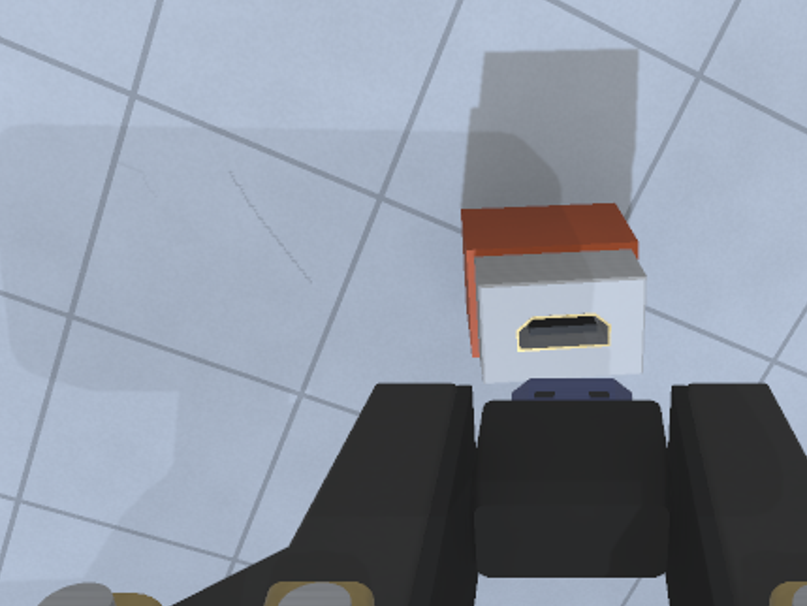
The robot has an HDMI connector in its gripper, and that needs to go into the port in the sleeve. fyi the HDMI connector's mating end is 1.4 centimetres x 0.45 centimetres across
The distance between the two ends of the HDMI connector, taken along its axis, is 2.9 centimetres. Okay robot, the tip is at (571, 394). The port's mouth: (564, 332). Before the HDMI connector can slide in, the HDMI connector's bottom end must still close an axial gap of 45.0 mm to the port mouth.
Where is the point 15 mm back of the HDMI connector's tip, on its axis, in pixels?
(571, 462)
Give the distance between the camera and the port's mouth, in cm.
16.2 cm
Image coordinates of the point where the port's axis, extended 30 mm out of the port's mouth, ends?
(593, 421)
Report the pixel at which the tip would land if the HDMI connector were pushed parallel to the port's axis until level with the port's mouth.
(531, 261)
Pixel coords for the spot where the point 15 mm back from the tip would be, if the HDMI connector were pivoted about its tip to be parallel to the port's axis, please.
(591, 461)
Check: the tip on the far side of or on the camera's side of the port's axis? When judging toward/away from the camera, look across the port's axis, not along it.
Camera's side
